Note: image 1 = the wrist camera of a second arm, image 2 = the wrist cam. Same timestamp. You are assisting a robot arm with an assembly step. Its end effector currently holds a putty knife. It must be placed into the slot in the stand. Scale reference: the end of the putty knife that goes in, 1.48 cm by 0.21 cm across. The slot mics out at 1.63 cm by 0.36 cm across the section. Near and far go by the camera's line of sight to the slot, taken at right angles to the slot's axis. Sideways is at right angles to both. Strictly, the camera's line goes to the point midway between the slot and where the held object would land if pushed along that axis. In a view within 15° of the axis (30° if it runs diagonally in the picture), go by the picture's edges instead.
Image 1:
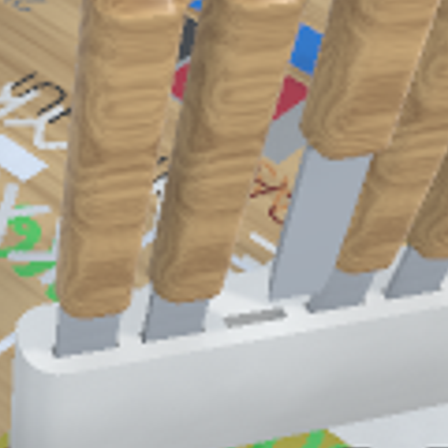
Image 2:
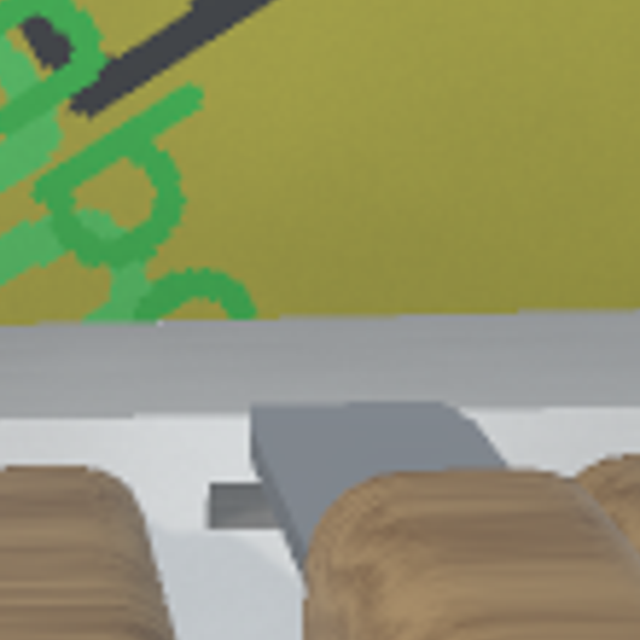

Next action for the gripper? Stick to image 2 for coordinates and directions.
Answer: Tilt the putty knife's back end 3° toward the top of the picture, pivoting on its tip. Shift the putty knife 0.9 mm right and 10.7 mm toward the bottom of the picture. Then guide it straight in.
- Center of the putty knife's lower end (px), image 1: x=294, y=295
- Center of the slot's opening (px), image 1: x=255, y=317
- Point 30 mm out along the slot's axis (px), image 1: x=286, y=225
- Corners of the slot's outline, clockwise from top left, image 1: x=222, y=317, x=281, y=307, x=287, y=317, x=227, y=328
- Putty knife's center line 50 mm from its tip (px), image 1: x=355, y=97
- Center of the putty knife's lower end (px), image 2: x=344, y=410
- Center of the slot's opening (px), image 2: x=314, y=504
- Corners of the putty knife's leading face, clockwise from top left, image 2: x=250, y=405, x=438, y=400, x=437, y=415, x=250, y=420
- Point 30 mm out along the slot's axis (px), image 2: x=367, y=601
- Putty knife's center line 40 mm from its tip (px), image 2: x=447, y=583
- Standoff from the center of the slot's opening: 18.7 mm
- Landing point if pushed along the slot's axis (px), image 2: x=312, y=365
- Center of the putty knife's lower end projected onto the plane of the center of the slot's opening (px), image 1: x=273, y=349
